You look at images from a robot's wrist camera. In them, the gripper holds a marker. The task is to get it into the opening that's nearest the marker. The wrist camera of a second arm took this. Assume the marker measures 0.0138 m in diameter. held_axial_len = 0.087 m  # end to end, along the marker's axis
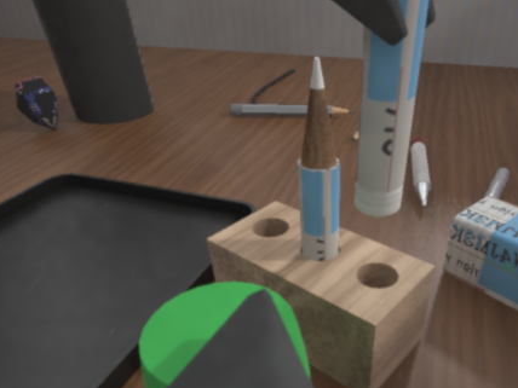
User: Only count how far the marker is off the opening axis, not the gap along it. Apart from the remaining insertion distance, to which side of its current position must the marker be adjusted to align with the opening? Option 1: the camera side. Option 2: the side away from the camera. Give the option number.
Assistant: 2
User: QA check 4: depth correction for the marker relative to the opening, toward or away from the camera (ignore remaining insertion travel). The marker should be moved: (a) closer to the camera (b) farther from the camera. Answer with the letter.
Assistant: b
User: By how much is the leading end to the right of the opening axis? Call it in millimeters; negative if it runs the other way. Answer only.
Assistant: -1.9
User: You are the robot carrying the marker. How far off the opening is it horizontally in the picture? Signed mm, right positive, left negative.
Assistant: -1.9 mm
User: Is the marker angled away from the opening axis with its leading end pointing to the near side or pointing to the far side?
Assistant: far side
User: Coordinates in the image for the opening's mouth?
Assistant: (377, 275)
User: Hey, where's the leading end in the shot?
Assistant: (377, 206)
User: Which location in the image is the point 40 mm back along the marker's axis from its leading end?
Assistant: (390, 61)
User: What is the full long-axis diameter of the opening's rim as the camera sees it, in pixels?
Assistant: 43 px
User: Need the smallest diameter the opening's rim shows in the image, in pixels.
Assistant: 26 px
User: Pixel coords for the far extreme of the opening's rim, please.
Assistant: (378, 262)
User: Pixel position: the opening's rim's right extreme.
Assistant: (398, 276)
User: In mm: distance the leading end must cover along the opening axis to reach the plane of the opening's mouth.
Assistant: 28.7 mm
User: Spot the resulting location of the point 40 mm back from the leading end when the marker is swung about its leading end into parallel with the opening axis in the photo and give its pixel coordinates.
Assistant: (388, 58)
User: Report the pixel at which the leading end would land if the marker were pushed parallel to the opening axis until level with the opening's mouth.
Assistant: (371, 280)
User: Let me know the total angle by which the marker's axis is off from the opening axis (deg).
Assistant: 3°
